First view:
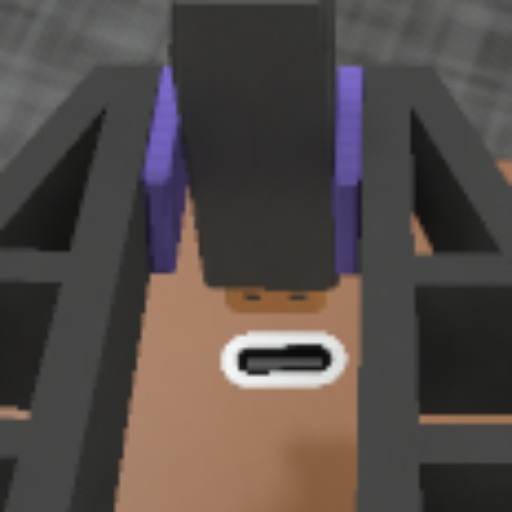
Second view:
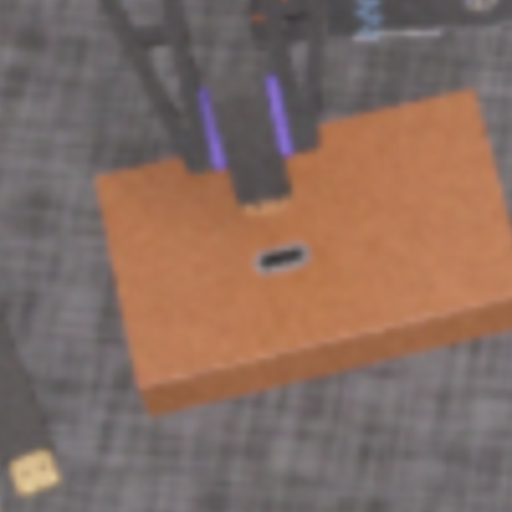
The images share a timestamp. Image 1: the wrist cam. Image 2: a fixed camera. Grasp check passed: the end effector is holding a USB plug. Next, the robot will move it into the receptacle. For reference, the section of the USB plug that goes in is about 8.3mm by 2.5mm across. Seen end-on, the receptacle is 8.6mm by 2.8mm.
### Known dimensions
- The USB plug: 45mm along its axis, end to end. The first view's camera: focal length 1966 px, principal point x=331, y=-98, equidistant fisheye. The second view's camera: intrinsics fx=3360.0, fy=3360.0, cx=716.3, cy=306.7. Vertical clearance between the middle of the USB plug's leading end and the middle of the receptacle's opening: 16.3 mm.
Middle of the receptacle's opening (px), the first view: x=283, y=359
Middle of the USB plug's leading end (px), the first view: x=276, y=300
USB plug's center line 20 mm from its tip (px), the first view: x=265, y=176
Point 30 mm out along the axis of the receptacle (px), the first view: x=269, y=192
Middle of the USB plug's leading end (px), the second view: x=268, y=208
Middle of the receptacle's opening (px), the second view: x=281, y=258
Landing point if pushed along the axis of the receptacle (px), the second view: x=279, y=248
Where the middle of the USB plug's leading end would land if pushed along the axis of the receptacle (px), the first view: x=283, y=382

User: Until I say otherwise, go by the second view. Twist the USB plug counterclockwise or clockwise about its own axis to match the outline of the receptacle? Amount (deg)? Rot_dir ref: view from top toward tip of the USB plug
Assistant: 2° counterclockwise

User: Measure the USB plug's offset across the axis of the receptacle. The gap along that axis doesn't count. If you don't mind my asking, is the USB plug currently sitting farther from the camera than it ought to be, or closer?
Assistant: farther

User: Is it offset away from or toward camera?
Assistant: Away

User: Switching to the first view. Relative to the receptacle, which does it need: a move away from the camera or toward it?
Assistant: away
